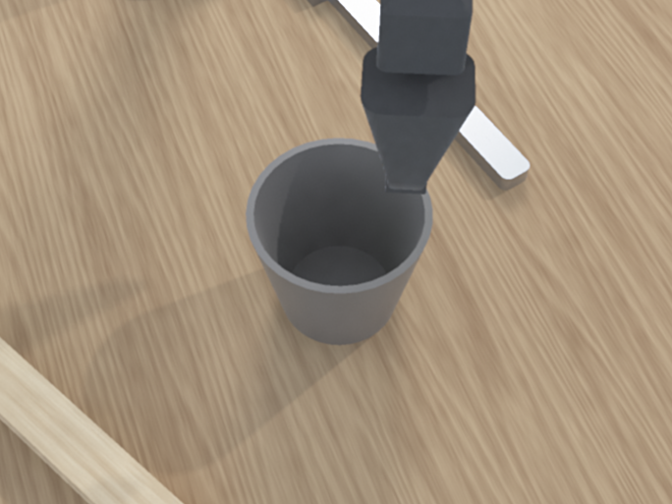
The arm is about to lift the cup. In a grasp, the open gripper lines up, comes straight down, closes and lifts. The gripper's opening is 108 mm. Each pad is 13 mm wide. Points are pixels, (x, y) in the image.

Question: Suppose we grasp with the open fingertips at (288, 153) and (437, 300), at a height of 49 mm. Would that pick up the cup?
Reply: Yes.
